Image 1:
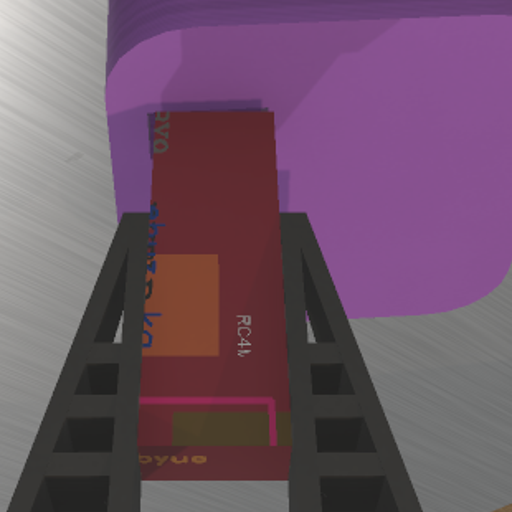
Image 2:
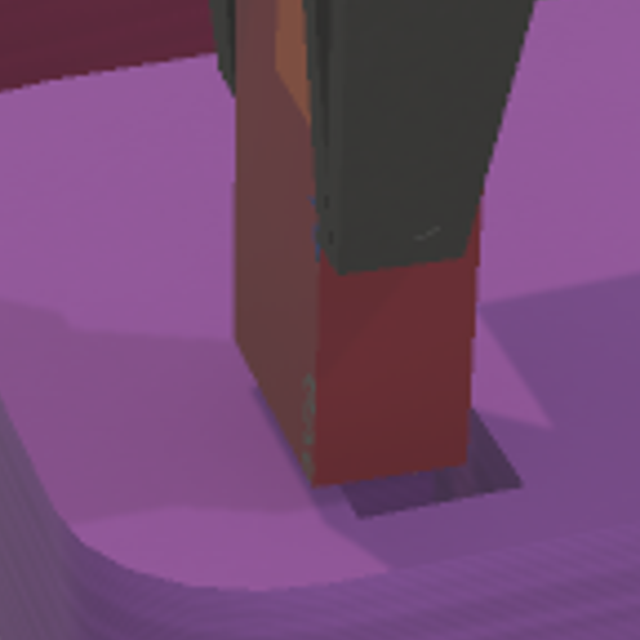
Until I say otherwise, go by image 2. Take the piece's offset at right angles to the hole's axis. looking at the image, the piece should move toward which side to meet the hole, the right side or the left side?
the right side
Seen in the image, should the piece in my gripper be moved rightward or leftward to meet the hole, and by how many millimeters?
Rightward, 3 mm
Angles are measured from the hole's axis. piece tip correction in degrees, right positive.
3
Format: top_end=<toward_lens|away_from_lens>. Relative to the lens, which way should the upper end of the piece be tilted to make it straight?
top_end=away_from_lens
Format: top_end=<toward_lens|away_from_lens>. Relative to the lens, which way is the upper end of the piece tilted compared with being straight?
top_end=toward_lens
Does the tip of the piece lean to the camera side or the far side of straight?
It leans to the far side, by 2°.
